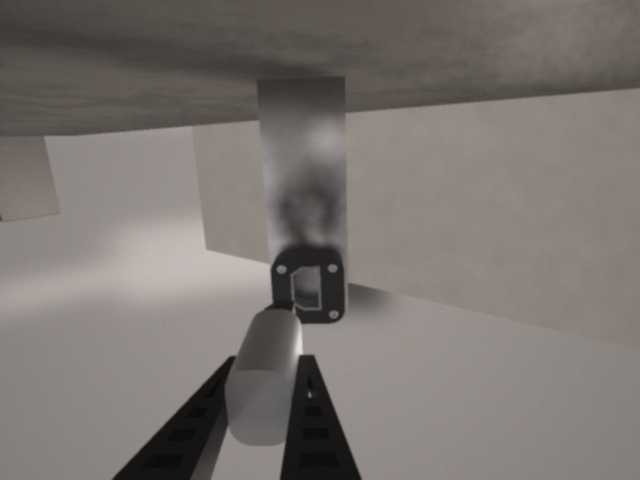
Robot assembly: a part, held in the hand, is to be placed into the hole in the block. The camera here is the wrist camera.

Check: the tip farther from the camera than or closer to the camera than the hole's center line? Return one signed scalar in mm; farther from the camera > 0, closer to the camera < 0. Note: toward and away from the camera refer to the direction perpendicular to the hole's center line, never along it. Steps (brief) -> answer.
Tip at (280, 325), hole at (306, 288)
Gap along the axis ≈ 43.4 mm
Pushed straight in, it lands at (292, 280)
Its miss has a component of 5.3 px closer to the camera
Scale that way ≈ 1.96 px/mm
Offset = 5.3 / 1.96 = 2.7 mm
Final answer: -2.7
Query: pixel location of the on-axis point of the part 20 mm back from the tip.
(272, 356)
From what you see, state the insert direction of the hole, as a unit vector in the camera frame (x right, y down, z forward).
[0.02, -0.26, 0.97]
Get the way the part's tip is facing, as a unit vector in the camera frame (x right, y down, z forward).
[0.02, -0.26, 0.97]
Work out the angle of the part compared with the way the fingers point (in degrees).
0
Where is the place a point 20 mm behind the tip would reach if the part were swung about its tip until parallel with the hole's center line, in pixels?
(272, 356)
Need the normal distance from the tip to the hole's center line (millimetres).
7.6
